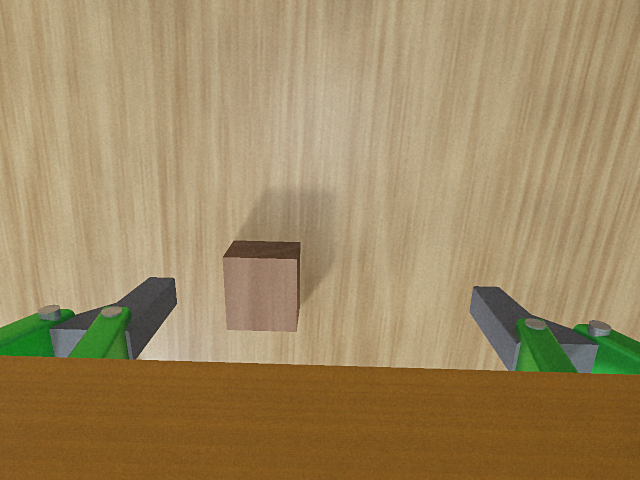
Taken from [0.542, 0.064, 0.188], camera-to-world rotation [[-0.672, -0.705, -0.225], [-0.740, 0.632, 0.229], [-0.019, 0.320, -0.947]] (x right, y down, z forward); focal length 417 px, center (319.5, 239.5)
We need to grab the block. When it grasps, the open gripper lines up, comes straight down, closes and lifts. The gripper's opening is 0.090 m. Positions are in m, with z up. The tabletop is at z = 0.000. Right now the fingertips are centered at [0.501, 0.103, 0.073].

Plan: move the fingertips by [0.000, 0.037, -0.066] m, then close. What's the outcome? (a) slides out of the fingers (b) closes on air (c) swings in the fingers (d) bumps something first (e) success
e

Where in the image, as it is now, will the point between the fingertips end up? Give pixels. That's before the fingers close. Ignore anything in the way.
[266, 279]

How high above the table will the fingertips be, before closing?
0.007 m

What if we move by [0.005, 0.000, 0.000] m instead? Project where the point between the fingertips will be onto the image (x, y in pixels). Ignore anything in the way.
[311, 283]

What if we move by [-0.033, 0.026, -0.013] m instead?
[330, 382]

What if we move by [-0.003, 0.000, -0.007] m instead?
[329, 291]

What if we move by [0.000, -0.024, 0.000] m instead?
[385, 245]

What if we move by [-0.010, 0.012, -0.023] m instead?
[318, 305]

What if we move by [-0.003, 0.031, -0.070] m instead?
[280, 273]

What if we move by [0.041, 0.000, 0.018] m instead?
[209, 215]

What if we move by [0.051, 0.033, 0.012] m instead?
[103, 261]
